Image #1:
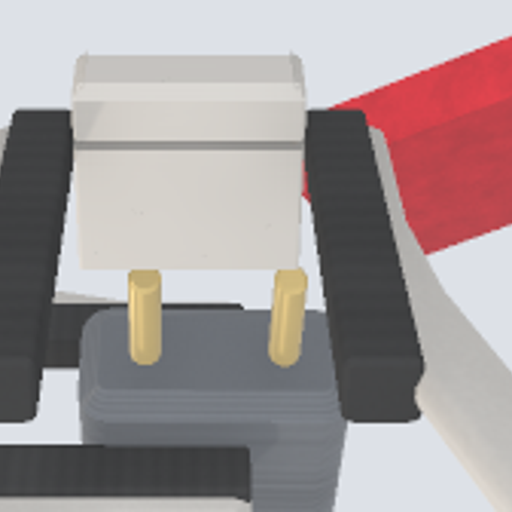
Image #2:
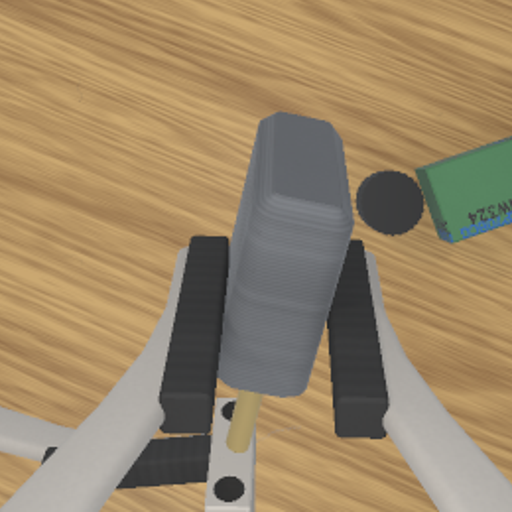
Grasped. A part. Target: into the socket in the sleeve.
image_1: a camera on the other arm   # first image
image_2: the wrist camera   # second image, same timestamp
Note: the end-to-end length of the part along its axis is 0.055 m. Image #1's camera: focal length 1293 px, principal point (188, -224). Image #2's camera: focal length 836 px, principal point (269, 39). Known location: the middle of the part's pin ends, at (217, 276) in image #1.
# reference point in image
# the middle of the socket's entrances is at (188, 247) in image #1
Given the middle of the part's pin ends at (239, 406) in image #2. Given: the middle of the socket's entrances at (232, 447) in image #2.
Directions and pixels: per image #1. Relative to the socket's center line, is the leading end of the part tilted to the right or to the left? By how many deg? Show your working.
Leading end at (217, 276)
30 mm back along its center line: (212, 398)
If it were straight, that would be at (215, 439)
The difference has a component of 2.9 px to the left
At about 7.1 px/mm, that's 2.9 / 7.1 = 0.4 mm
Its back end leans asin(0.4 / 30) = 1° that way, so its leading end points to the right
Answer: right, 1 degree
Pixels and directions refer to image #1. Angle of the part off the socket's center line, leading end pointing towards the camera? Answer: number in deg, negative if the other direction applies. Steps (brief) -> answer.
Leading end at (217, 276)
30 mm back along its center line: (212, 398)
If it were straight, that would be at (215, 439)
The difference has a component of 37.7 px further from the camera
At about 6.19 px/mm, that's 37.7 / 6.19 = 6.1 mm
Its back end leans asin(6.1 / 30) = 12° that way, so its leading end points nearer to the camera
Answer: +12
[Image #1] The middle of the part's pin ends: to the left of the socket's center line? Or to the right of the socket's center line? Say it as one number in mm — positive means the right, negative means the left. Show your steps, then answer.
Leading end at (217, 276), socket at (188, 247)
Gap along the axis ≈ 6.2 mm
Pushed straight in, it lands at (218, 240)
Its miss has a component of 29.4 px to the right
Scale that way ≈ 7.89 px/mm
Offset = 29.4 / 7.89 = 3.7 mm
Answer: +3.7
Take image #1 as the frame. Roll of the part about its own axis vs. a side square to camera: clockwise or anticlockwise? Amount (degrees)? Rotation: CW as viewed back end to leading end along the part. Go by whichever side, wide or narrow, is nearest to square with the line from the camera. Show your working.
Across its leading end, its midline runs from (128, 276) to (307, 277)
Square to the camera, that would run from (128, 271) to (307, 281)
So it's rolled about 3° clockwise
Answer: clockwise, 3 degrees
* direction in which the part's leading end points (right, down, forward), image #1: [0.01, -0.80, -0.59]
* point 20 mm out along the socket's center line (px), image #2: (232, 360)
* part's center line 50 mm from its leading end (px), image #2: (298, 180)
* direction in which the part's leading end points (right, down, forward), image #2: [-0.22, 0.92, 0.32]
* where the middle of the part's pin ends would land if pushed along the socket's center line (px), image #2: (239, 432)
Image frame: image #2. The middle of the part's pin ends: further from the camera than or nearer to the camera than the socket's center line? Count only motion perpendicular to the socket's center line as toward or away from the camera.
further
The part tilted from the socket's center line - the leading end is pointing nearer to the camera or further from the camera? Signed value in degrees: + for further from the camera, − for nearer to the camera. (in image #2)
+1
